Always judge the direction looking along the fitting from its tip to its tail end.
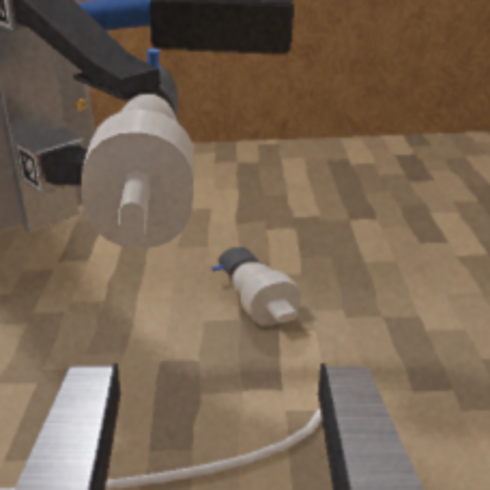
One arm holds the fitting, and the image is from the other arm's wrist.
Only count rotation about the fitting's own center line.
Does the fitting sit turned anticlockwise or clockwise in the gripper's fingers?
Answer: Clockwise
